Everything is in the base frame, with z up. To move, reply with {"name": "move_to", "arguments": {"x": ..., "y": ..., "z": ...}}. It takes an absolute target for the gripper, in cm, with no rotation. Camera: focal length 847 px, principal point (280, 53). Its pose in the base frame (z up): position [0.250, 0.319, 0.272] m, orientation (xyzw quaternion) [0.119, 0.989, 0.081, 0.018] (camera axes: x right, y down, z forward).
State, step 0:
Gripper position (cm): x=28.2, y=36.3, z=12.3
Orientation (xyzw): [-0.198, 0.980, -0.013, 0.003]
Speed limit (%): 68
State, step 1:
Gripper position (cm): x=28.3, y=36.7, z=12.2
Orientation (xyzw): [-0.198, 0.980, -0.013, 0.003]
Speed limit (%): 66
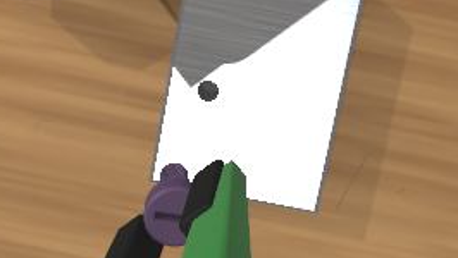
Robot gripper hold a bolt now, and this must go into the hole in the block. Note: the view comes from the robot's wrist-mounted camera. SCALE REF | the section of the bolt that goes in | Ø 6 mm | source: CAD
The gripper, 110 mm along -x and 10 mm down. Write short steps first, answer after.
Now at x=28.3, y=36.7, z=12.2
Move by x=-11.0, y=0.0, z=-1.0
x: 28.3 - 11.0 = 17.3
y: 36.7 + 0.0 = 36.7
z: 12.2 - 1.0 = 11.2
Final answer: {"name": "move_to", "arguments": {"x": 17.3, "y": 36.7, "z": 11.2}}

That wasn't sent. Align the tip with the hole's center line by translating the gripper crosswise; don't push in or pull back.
{"name": "move_to", "arguments": {"x": 28.3, "y": 36.6, "z": 12.2}}

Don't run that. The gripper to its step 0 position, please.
{"name": "move_to", "arguments": {"x": 28.2, "y": 36.3, "z": 12.3}}

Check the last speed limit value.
66%
